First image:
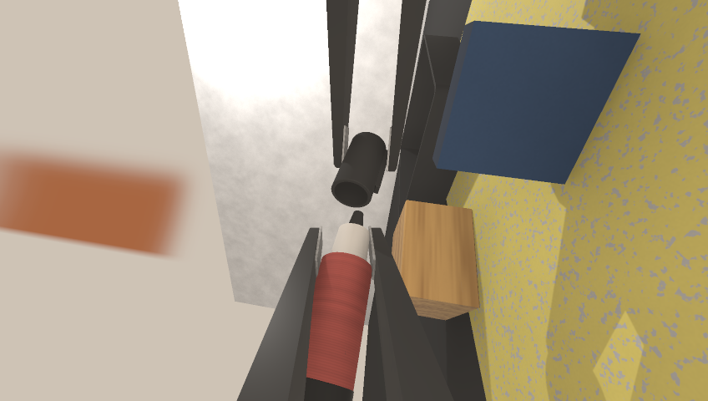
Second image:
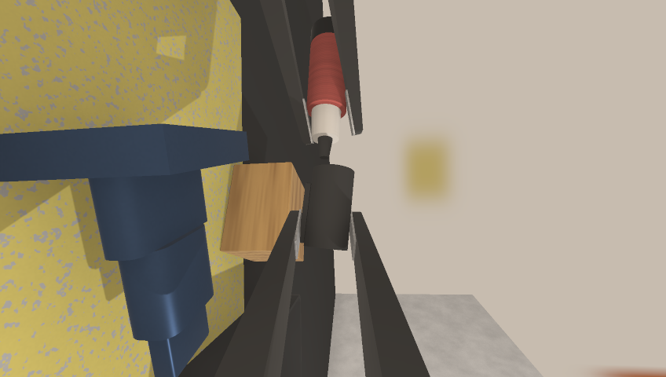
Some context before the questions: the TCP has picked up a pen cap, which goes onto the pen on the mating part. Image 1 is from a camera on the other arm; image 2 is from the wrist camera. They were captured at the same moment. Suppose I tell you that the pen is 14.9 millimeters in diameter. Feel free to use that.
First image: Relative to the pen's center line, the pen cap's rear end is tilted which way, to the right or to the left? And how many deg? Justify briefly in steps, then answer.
Leading end at [350, 194]
30 mm back along its center line: [366, 152]
If it were straight, that would be at [362, 150]
The difference has a component of 4.4 px to the right
At about 1.92 px/mm, that's 4.4 / 1.92 = 2.3 mm
Its rear end leans asin(2.3 / 30) = 4° that way, so its leading end points to the left
So: 4° right
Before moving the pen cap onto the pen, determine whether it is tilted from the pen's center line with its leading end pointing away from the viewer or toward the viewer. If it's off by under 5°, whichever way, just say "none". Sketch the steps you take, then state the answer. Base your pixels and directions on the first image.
Leading end at [350, 194]
30 mm back along its center line: [366, 152]
If it were straight, that would be at [362, 150]
The difference has a component of 1.2 px away from the viewer
At about 1.44 px/mm, that's 1.2 / 1.44 = 0.8 mm
Its rear end leans asin(0.8 / 30) = 2° that way, so its leading end points toward the viewer
So: none
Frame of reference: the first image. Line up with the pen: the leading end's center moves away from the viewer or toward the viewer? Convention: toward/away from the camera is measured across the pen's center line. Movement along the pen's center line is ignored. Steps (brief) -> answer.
The first image: leading end at [350, 194], pen at [358, 213]
The second image: leading end at [333, 170], pen at [324, 157]
Let g be the gap along the axis, d the offset away from the first image's camera, and s the offset to the right in the first image
s ≈ -5.3 mm
In the first image it looks 7.7 mm out along the axis: 0.82 g - 0.57 d - 0.02 s = 7.7
In the second image it looks 5.5 mm out along the axis: 0.93 g + 0.35 d + 0.08 s = 5.5
Solving: g = 7.4 mm, d = -2.7 mm
So: away
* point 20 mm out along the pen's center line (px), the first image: [365, 180]
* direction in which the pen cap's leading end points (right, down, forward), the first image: [-0.28, 0.73, -0.62]
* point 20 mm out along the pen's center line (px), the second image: [322, 198]
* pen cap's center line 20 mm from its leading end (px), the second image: [329, 213]
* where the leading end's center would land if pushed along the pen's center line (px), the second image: [334, 155]
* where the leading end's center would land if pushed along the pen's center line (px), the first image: [347, 207]
